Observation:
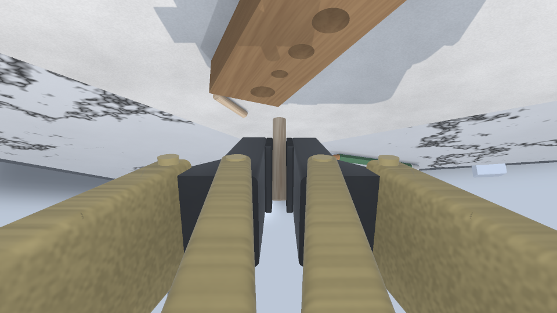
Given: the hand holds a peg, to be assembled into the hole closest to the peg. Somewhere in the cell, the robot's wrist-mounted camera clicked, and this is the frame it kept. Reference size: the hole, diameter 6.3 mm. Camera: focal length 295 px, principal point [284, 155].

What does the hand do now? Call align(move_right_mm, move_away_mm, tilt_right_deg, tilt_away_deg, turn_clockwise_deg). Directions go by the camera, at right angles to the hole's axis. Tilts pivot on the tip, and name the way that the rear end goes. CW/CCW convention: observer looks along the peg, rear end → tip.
align(0.0, -0.2, 0, 0, 0)

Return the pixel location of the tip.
[279, 119]

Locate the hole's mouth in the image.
[279, 74]

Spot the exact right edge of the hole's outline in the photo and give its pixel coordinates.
[287, 74]

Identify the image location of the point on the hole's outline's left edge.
[271, 74]

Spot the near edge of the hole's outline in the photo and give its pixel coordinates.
[279, 70]

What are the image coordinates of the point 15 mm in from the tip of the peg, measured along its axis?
[279, 159]

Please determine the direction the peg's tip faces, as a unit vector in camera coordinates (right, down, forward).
[0.00, -0.97, 0.24]

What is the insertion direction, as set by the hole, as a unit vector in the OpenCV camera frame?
[0.00, -0.97, 0.24]

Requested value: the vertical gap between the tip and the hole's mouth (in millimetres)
18.2

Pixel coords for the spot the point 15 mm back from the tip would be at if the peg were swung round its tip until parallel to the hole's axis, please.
[279, 159]

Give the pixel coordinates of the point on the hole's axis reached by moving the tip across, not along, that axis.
[279, 119]

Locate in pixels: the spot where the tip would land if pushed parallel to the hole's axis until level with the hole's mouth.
[279, 74]

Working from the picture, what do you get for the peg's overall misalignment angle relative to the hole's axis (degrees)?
0

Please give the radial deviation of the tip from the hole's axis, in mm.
0.2
